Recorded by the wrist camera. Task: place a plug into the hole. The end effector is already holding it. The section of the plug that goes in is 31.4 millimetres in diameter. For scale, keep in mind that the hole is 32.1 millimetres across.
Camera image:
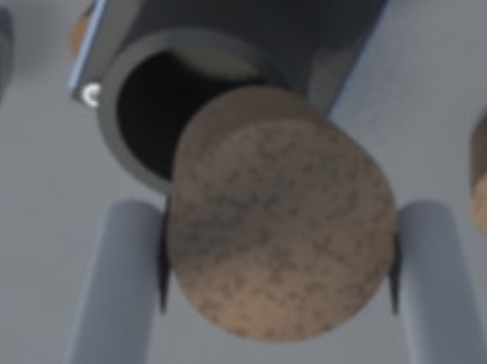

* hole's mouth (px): (198, 120)
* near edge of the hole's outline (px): (217, 49)
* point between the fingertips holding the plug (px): (279, 221)
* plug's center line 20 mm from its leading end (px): (272, 203)
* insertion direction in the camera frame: [0.11, -0.47, 0.88]
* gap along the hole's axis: 12.8 mm
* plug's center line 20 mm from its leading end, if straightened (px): (242, 238)
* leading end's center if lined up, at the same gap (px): (185, 158)
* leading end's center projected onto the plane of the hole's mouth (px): (266, 129)
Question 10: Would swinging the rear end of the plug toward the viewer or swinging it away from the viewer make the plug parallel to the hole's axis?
away
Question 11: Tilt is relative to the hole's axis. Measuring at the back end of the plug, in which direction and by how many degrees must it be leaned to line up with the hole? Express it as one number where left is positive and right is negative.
+8°
